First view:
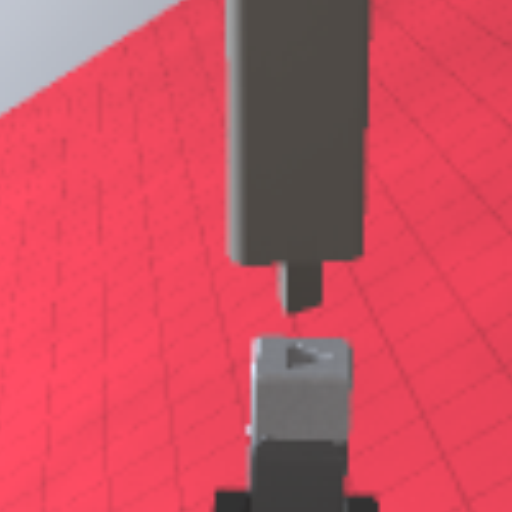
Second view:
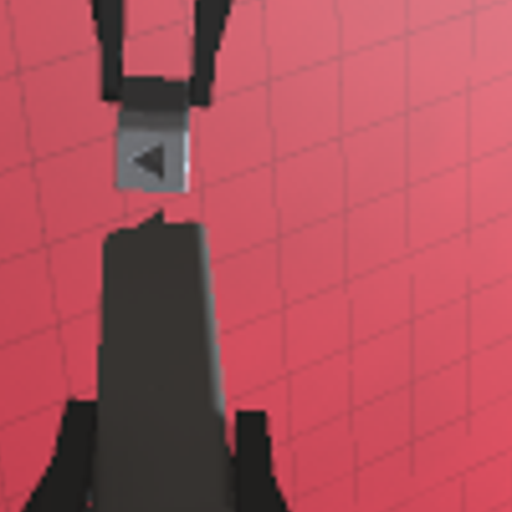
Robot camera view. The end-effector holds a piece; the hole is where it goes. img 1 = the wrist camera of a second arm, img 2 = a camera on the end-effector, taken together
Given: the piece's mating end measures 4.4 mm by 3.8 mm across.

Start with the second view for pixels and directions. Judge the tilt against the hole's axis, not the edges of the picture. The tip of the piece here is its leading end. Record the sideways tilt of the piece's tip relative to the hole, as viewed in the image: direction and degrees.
Left, 2°

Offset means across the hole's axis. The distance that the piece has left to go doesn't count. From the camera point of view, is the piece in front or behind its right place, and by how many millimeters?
Behind, 7.7 mm

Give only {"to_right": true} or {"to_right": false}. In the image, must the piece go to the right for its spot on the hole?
{"to_right": false}

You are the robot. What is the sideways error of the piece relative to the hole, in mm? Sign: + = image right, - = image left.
+0.8 mm

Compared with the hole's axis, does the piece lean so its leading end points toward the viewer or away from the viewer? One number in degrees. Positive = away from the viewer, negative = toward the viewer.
-2

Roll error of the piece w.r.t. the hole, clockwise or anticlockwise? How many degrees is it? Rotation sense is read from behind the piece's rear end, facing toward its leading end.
Can't tell exactly from this view: somewhere between 10 deg clockwise and 25 deg anticlockwise. A closer look or another angle would help.

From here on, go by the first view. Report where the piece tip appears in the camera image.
(296, 306)

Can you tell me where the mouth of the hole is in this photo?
(302, 356)

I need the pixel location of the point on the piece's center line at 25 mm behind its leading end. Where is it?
(298, 40)

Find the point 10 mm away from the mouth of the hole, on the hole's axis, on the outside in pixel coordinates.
(307, 253)

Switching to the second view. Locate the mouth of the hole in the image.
(151, 161)

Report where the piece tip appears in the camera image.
(155, 224)

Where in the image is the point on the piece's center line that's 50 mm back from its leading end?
(161, 443)

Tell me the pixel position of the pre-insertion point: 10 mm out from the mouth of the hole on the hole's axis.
(150, 190)

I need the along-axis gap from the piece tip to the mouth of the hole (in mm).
1.1 mm

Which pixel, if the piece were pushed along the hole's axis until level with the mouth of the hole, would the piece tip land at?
(155, 221)

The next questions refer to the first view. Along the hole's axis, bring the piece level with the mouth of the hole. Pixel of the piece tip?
(295, 317)
